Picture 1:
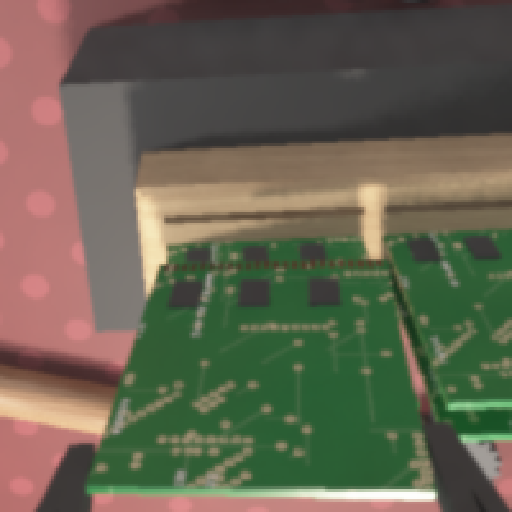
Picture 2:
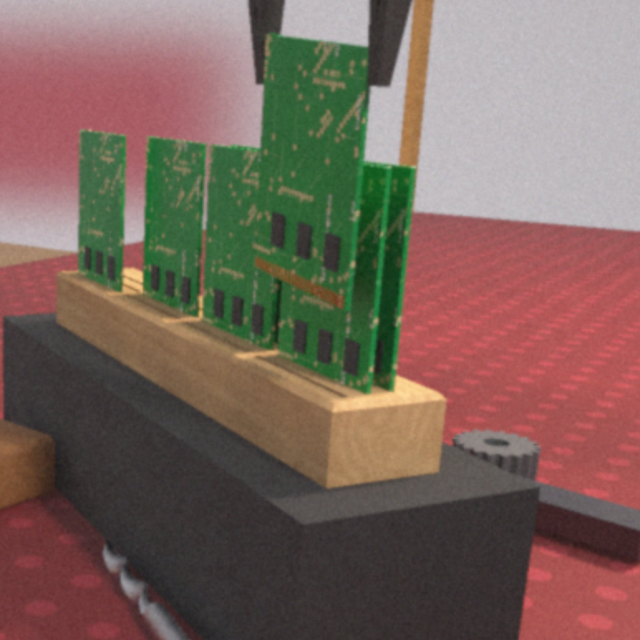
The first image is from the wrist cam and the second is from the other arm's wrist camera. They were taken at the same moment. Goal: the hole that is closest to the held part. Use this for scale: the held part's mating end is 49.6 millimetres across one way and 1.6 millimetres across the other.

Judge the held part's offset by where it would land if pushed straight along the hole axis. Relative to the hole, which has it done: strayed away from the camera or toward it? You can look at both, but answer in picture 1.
toward
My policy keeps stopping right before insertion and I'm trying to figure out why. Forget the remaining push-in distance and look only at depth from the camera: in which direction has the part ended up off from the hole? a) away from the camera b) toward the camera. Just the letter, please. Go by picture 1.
b
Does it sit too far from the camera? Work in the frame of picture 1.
No.
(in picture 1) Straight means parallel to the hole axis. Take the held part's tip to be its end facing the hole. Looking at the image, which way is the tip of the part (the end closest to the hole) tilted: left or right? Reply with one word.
right
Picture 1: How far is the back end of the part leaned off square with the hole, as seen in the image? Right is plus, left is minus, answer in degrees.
-5°
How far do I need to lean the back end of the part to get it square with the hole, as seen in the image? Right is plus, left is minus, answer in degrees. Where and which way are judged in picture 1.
5°
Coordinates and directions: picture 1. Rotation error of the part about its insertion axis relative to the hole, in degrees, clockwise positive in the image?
-2
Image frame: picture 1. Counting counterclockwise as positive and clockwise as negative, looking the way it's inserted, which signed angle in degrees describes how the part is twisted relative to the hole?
2°
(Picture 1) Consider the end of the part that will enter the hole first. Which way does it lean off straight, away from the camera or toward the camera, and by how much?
Away from the camera, 4°
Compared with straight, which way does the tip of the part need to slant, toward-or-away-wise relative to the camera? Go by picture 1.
Toward the camera
